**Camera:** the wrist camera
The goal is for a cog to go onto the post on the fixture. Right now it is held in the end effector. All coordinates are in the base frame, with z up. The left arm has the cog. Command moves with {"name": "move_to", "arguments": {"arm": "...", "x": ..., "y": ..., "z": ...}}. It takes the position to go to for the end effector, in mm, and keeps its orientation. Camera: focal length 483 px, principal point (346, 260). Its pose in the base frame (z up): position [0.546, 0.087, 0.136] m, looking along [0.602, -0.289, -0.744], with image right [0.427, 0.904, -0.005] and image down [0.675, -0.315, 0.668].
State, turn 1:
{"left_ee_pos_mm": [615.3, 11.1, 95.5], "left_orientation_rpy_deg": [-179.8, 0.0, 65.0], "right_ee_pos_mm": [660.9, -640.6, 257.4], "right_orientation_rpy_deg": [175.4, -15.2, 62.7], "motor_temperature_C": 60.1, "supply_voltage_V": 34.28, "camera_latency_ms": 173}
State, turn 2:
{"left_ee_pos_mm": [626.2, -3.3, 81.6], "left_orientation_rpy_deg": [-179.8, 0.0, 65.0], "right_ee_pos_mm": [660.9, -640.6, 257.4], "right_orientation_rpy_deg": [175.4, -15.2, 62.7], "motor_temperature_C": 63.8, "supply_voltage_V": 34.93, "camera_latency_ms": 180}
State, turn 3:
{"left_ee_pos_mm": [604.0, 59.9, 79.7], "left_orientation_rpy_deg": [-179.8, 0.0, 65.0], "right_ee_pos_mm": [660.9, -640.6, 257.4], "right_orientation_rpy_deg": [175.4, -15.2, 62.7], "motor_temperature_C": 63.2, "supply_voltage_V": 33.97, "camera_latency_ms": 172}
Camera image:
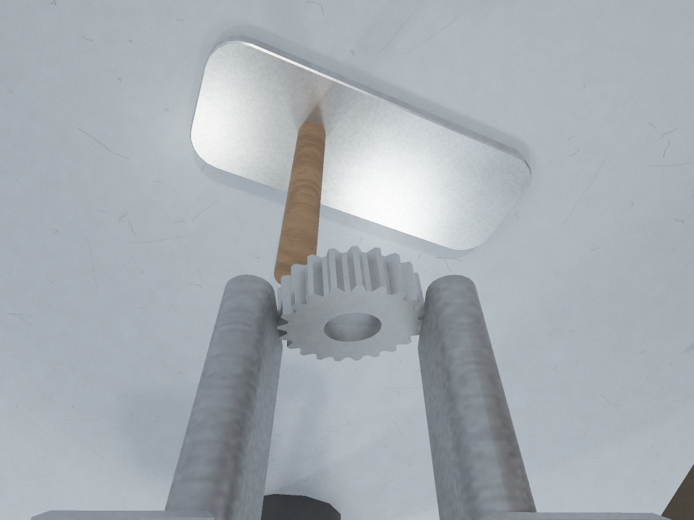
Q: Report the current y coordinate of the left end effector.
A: 59.9 mm
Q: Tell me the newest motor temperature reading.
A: 63.2 C
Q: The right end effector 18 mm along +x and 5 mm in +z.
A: {"name": "move_to", "arguments": {"arm": "right", "x": 678.9, "y": -640.6, "z": 262.4}}
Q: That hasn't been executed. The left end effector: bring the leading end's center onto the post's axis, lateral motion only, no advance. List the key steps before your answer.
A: Now at [604.0, 59.9, 79.7]
Move by [-0.5, -12.0, 0.0]
x: 604.0 - 0.5 = 603.5
y: 59.9 - 12.0 = 47.9
z: 79.7 + 0.0 = 79.7
So: {"name": "move_to", "arguments": {"arm": "left", "x": 603.5, "y": 47.9, "z": 79.7}}
